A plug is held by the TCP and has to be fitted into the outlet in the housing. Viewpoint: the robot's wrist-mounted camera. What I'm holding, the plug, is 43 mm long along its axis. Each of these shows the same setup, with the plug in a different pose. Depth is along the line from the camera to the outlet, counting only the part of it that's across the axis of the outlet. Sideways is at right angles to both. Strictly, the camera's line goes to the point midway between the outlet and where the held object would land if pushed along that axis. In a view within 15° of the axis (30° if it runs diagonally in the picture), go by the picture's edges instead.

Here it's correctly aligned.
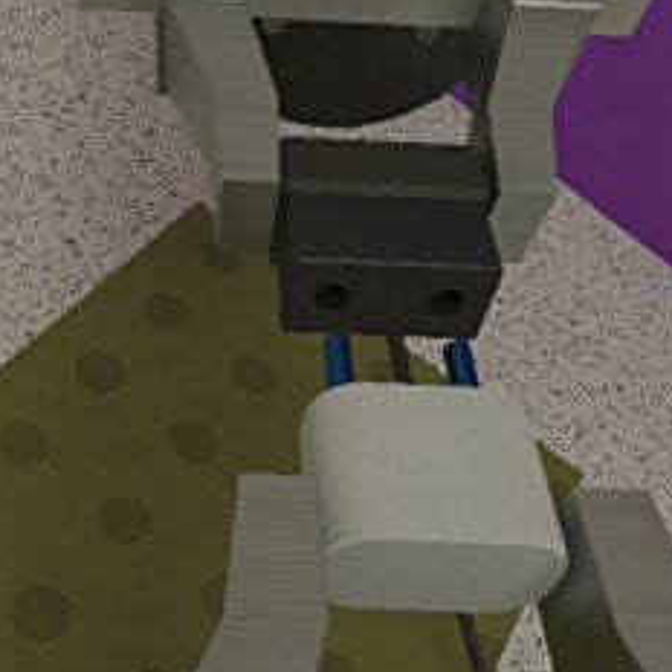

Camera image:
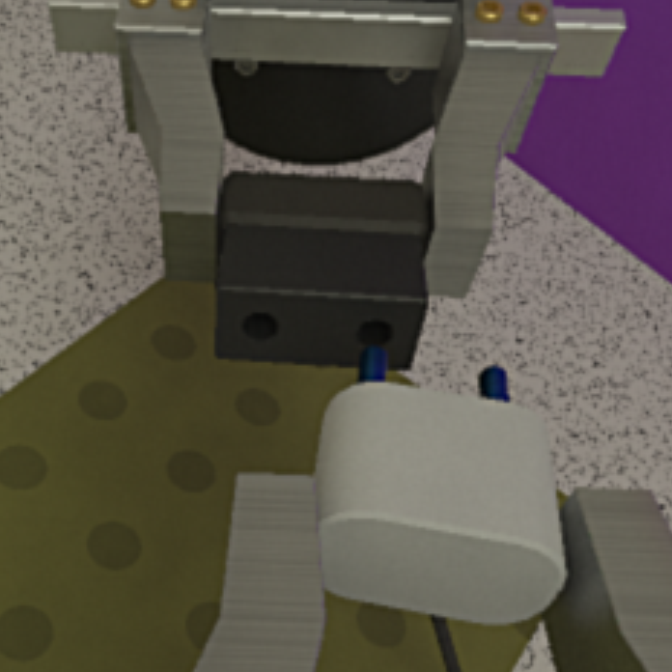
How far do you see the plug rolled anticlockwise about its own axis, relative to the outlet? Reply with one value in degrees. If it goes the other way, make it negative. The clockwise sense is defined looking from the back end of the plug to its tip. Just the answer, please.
-2
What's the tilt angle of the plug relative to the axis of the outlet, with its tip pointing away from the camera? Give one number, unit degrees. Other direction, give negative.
5
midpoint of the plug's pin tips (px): (432, 365)

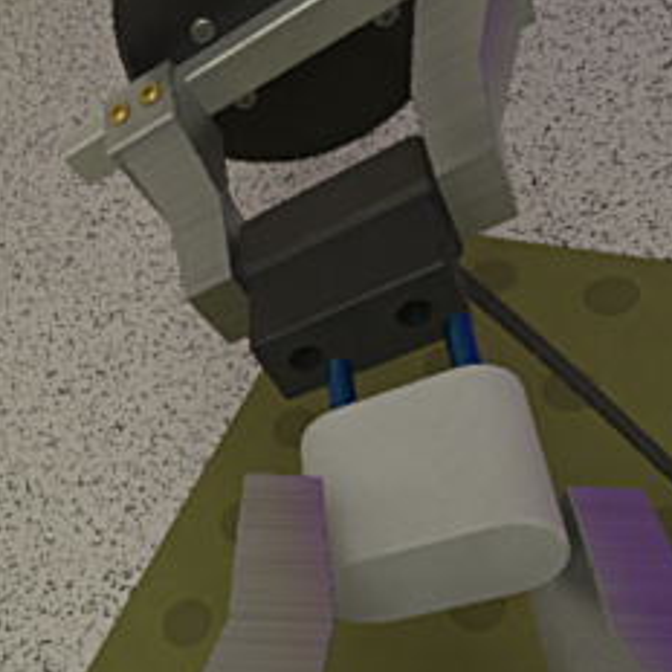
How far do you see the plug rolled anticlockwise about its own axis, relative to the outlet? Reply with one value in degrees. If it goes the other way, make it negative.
-2
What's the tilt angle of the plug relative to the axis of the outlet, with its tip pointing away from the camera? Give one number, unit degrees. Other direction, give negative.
0
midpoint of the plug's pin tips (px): (395, 344)

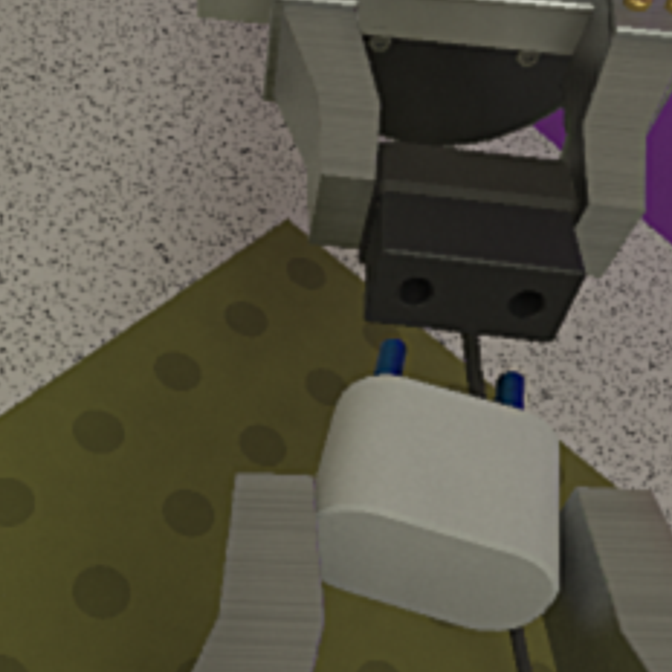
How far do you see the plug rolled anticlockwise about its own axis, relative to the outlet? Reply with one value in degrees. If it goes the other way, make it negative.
-4
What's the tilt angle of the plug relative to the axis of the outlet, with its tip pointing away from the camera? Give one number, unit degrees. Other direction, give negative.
5
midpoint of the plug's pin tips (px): (451, 363)

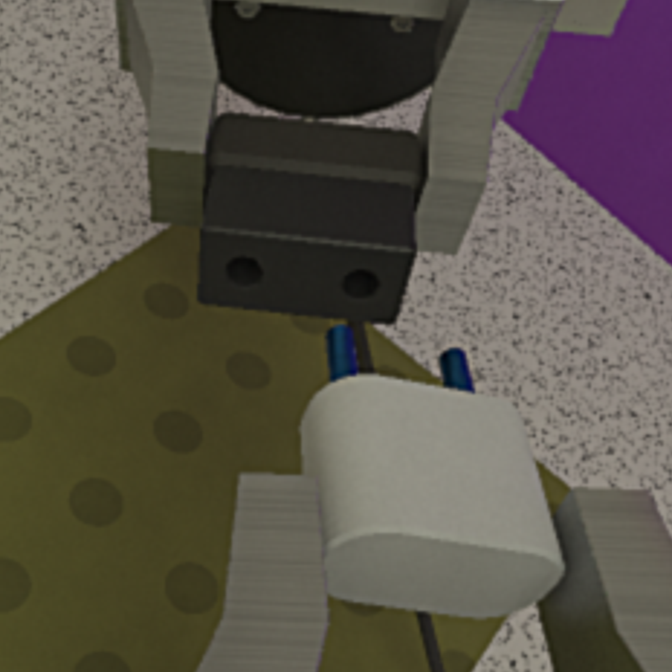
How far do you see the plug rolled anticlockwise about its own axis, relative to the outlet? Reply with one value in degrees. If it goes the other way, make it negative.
-10
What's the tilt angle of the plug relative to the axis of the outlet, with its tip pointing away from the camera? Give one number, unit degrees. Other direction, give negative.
-1
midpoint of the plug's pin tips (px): (395, 344)

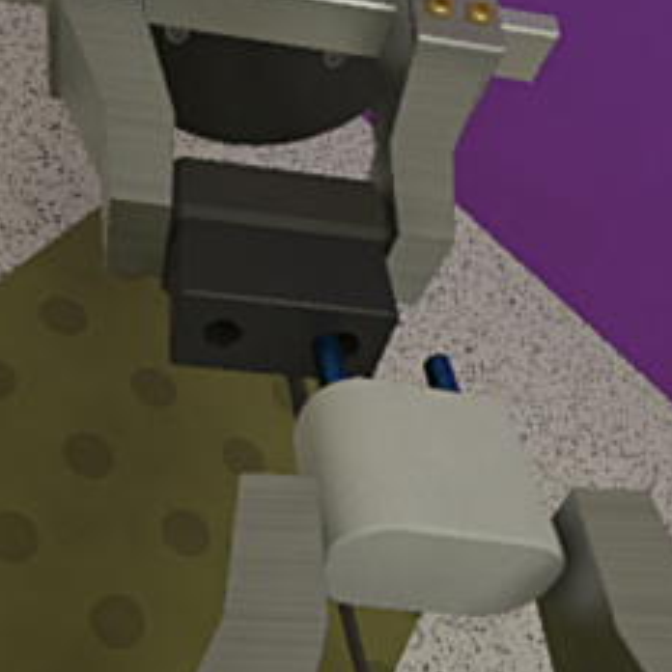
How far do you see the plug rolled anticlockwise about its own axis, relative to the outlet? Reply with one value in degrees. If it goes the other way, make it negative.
-5
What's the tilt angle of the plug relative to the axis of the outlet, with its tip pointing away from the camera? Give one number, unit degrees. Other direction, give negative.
3
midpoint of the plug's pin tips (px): (380, 352)

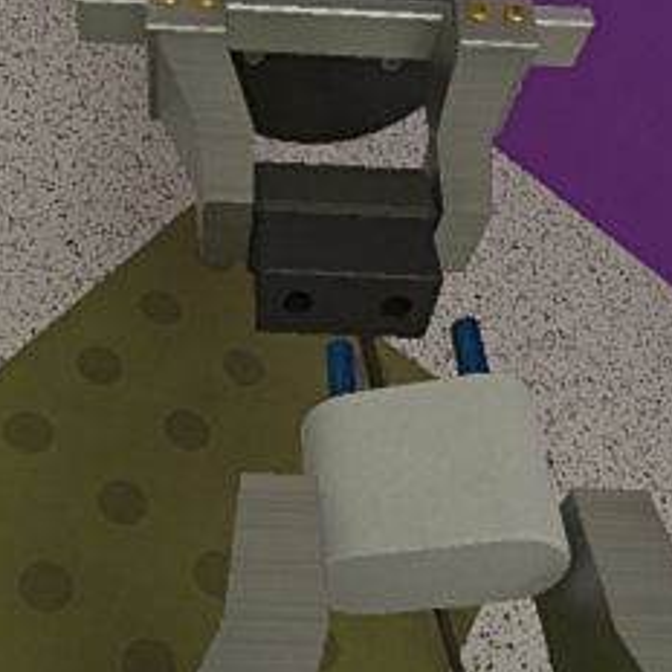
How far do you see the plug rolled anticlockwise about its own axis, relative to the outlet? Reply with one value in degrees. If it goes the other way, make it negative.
18
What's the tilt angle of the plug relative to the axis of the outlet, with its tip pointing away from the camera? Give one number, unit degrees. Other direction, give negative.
-2
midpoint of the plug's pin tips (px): (400, 335)

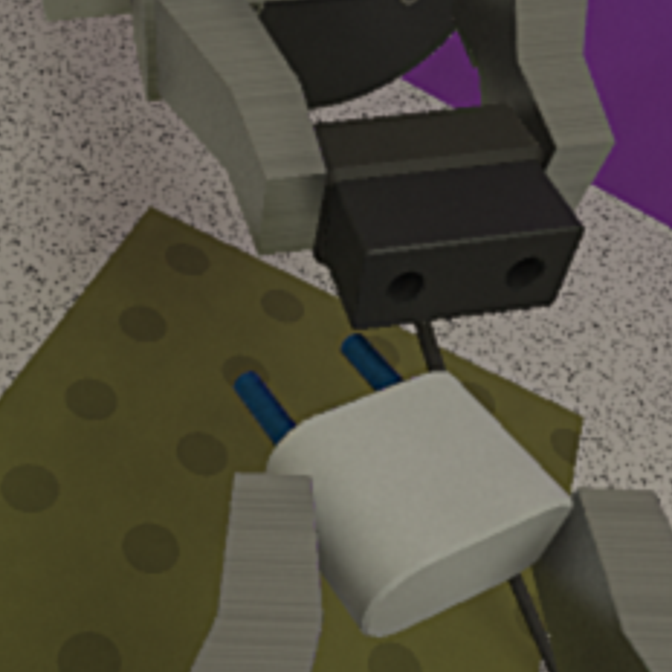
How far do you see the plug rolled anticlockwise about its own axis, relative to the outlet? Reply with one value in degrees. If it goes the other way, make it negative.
-1
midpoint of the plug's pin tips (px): (298, 361)
